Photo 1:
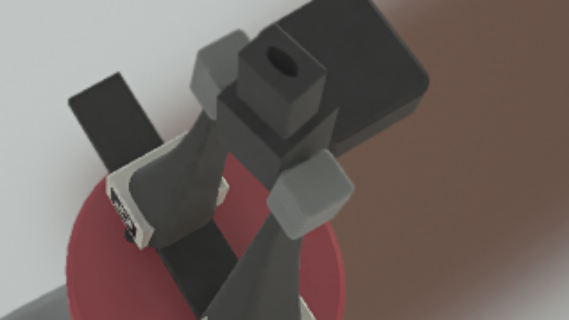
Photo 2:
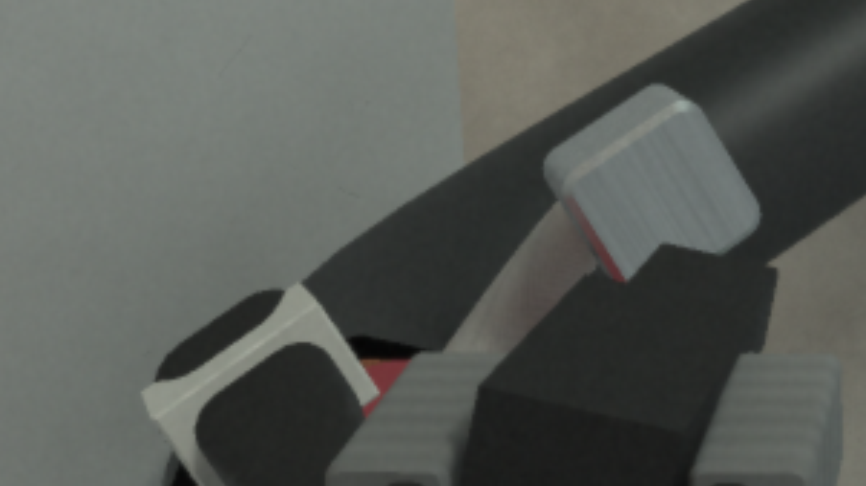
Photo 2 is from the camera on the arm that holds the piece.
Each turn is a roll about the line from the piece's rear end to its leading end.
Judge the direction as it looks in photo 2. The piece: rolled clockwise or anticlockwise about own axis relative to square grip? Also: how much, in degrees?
11.3° clockwise
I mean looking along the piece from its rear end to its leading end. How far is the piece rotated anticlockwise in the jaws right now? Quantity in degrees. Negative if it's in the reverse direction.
-11.3
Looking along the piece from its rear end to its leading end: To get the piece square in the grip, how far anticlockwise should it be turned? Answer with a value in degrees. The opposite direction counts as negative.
+11.3
